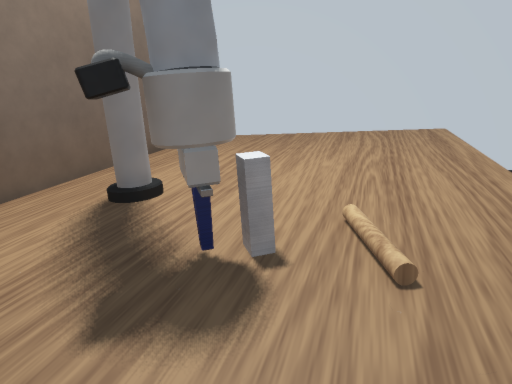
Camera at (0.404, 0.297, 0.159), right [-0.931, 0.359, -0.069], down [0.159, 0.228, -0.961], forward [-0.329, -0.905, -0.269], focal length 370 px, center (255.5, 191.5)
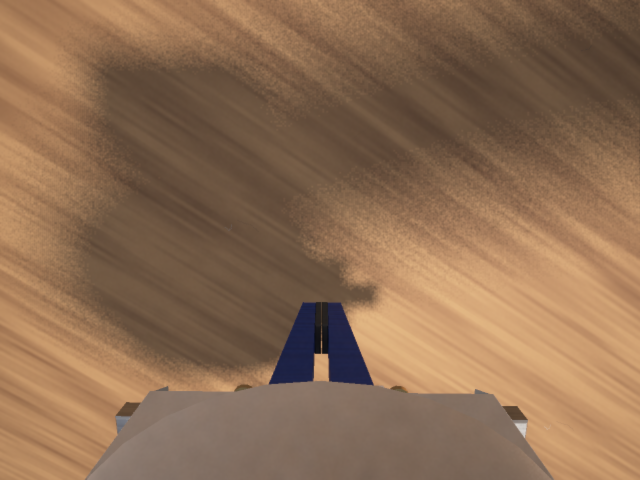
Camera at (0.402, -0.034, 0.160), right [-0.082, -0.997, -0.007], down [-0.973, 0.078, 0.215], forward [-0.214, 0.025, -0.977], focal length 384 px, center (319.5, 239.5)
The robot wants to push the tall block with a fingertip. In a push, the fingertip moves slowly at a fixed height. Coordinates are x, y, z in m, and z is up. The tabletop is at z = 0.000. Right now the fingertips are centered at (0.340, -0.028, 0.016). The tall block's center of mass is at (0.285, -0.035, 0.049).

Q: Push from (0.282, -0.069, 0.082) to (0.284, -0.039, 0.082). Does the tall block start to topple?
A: Yes.
